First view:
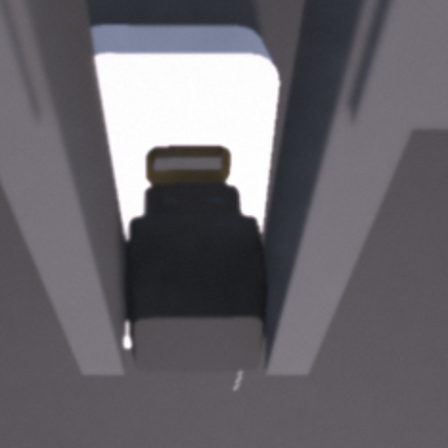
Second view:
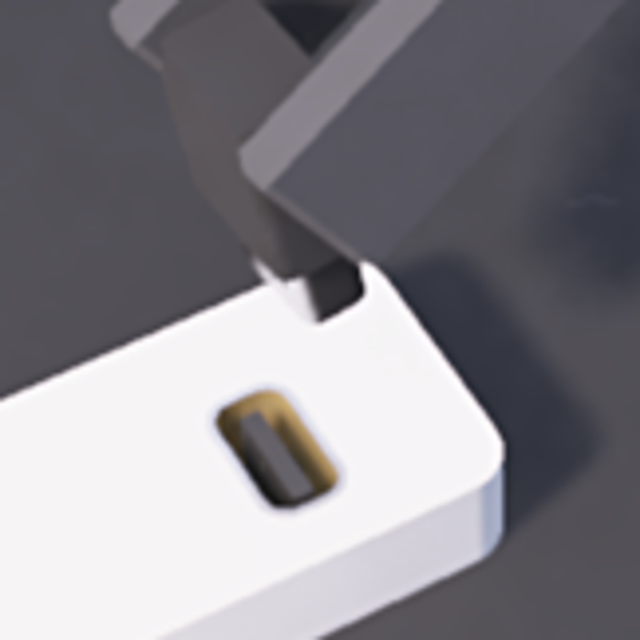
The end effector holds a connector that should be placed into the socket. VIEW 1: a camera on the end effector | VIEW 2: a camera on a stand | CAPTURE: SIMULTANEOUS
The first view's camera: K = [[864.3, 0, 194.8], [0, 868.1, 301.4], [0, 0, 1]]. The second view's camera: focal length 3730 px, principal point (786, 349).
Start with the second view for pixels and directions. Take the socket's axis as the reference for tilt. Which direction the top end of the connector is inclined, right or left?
It is inclined to the left.
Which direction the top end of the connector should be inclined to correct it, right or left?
It should be inclined to the right.
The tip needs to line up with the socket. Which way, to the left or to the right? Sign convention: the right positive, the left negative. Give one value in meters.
-0.0047
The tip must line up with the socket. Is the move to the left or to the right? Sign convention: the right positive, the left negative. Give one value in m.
-0.0047
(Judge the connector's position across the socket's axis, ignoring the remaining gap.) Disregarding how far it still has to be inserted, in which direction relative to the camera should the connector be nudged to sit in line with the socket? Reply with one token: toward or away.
toward
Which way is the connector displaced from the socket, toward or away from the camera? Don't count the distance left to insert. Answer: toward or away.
away
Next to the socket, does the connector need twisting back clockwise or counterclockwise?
clockwise
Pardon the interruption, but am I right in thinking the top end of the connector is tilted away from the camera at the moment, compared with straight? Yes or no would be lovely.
Yes
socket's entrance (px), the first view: (188, 165)
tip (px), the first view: (191, 202)
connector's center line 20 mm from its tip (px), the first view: (195, 291)
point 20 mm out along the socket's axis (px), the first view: (202, 225)
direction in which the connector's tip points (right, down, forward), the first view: [-0.03, -0.70, 0.71]
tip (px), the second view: (306, 270)
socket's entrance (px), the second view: (276, 449)
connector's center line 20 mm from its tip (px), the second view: (266, 137)
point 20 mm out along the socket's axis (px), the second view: (264, 329)
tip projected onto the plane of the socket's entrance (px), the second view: (317, 409)
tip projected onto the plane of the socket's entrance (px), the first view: (176, 134)
